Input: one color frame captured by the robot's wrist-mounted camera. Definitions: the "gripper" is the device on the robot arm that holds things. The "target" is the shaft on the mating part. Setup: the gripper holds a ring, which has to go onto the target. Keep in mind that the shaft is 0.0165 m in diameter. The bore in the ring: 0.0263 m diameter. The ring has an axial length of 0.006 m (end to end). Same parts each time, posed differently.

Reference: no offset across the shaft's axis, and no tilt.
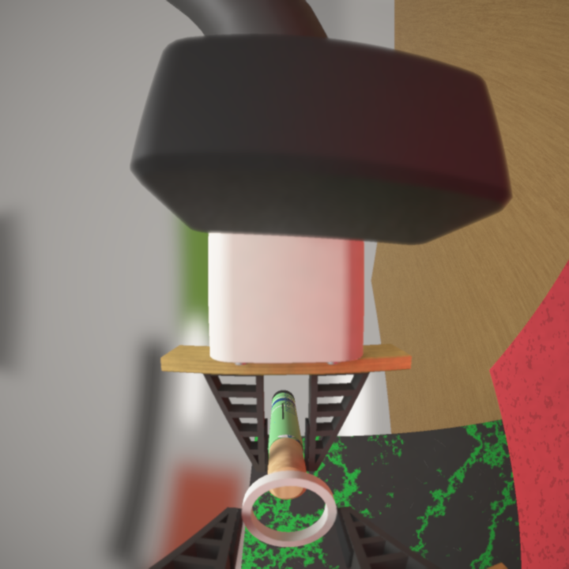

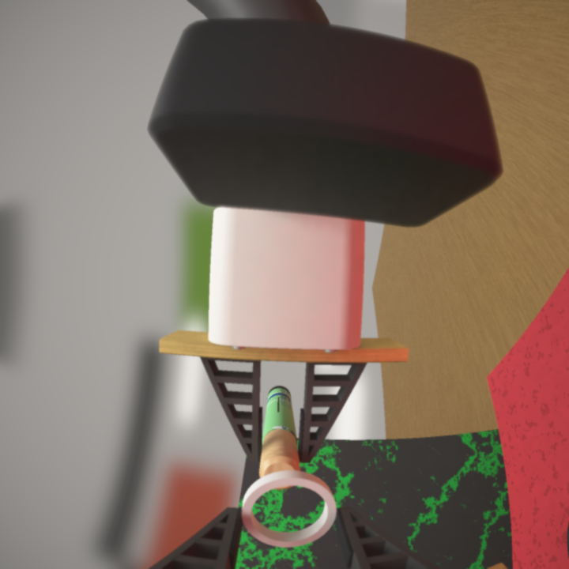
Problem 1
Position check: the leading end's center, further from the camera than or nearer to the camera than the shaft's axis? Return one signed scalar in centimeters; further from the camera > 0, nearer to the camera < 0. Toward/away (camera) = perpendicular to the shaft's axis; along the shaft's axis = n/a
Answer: 0.5
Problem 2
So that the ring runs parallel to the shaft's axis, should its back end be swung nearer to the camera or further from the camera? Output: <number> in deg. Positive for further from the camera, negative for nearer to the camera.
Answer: -0.2
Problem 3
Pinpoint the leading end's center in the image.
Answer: (288, 506)
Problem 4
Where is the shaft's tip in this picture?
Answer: (280, 475)
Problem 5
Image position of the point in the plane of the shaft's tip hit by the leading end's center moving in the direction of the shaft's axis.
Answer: (287, 486)

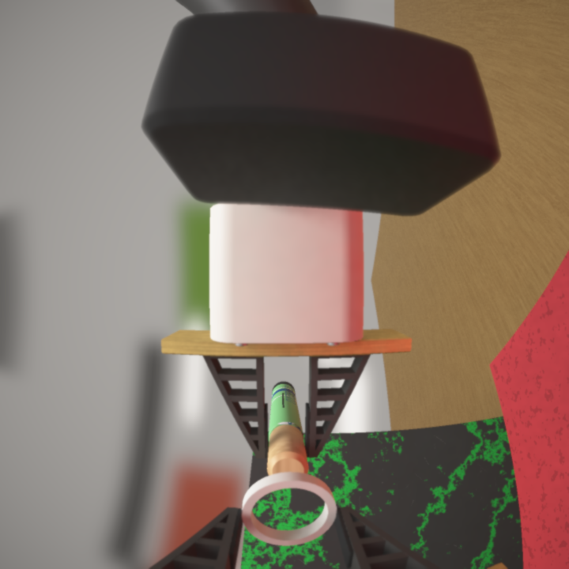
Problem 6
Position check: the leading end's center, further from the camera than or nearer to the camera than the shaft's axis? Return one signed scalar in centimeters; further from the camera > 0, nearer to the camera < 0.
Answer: 0.7
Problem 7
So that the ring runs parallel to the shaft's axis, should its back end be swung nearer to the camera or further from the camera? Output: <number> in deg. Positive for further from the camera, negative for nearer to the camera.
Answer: -4.2
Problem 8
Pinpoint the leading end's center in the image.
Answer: (288, 506)
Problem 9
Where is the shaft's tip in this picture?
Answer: (288, 471)
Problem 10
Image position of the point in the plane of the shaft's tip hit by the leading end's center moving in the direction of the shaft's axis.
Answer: (287, 485)

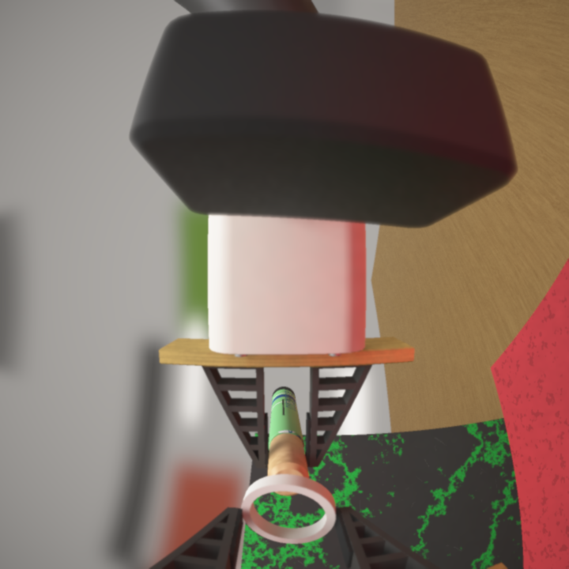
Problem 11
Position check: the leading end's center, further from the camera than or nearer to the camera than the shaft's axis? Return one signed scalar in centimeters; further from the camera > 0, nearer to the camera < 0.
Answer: 0.3
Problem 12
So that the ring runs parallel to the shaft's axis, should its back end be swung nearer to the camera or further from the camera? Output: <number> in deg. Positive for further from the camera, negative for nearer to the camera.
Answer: -9.4
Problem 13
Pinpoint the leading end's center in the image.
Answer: (289, 506)
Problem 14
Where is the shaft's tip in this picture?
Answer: (288, 482)
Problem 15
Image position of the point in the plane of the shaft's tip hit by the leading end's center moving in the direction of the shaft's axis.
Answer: (288, 487)

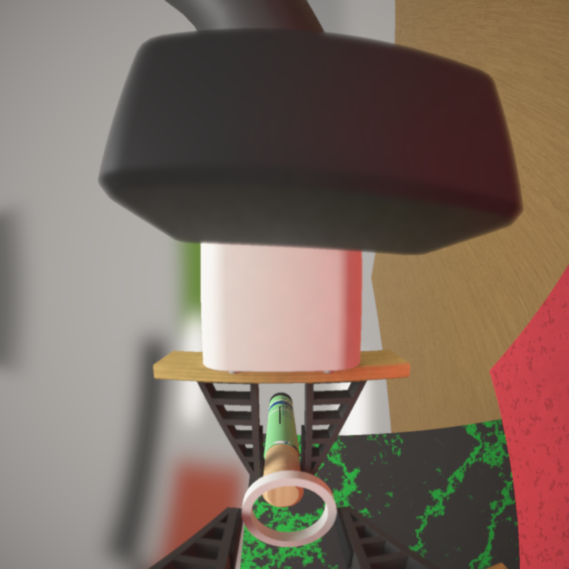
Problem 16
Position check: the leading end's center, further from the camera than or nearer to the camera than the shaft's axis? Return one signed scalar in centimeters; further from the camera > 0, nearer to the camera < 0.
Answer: -0.3
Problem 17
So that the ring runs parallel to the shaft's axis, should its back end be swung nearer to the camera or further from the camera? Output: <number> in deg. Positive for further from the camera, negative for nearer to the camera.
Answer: 0.6
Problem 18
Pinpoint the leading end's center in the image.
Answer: (288, 506)
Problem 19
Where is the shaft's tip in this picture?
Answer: (282, 494)
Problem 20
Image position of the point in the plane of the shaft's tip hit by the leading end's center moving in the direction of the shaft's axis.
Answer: (287, 489)

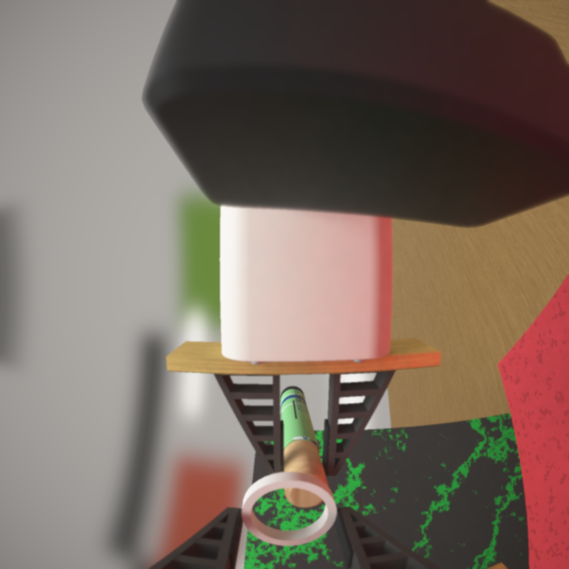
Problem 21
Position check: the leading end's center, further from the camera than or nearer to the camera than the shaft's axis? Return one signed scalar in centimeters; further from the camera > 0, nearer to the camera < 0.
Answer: 0.1
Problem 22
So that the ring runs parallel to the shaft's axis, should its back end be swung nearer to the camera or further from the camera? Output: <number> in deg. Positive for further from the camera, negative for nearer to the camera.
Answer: -2.1
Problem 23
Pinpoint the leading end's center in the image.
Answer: (288, 506)
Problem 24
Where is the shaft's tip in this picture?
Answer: (307, 494)
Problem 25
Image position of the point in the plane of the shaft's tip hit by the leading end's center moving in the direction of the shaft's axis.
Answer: (288, 499)

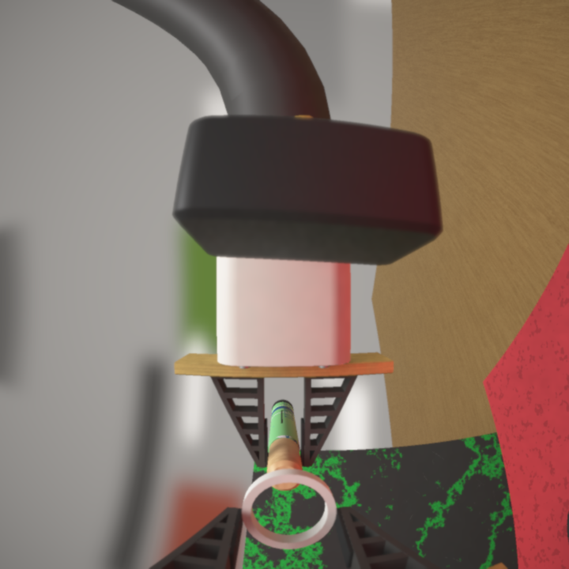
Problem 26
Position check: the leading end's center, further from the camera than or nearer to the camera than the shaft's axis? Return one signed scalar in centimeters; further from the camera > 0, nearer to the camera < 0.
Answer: -0.2
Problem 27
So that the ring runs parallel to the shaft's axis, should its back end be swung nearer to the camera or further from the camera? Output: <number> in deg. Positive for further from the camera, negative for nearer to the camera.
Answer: 3.7
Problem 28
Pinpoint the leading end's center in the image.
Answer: (288, 507)
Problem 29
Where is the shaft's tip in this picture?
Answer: (285, 477)
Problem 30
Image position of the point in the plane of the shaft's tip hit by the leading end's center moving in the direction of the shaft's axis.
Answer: (287, 473)

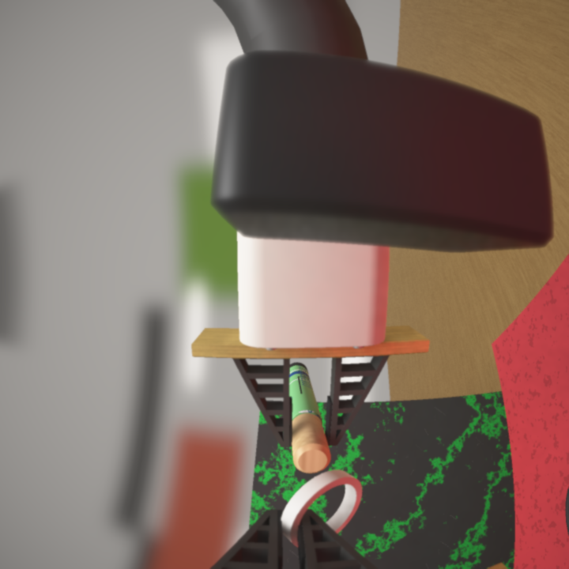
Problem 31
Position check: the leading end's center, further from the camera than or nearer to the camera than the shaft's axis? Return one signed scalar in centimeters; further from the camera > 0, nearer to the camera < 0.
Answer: 0.2
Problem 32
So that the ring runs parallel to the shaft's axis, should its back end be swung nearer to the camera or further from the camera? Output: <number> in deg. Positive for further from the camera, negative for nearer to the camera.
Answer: -7.3
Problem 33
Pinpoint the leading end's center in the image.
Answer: (318, 506)
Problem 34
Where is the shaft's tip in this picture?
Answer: (312, 461)
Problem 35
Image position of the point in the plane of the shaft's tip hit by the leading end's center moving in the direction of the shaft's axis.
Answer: (311, 464)
